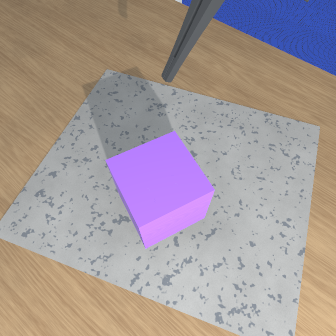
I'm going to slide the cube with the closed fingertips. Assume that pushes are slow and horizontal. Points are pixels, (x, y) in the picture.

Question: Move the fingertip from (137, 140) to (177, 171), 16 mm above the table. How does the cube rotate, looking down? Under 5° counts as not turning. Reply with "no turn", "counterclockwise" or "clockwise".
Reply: clockwise
